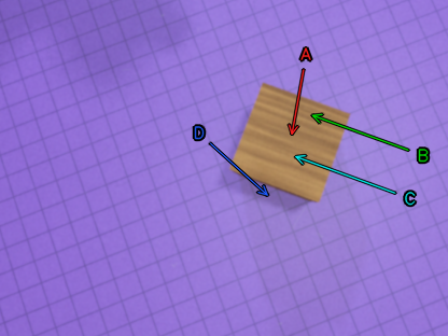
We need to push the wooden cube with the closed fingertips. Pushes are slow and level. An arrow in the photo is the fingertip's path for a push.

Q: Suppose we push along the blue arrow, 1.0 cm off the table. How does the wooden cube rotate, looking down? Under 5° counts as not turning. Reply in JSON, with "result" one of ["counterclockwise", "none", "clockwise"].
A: {"result": "counterclockwise"}
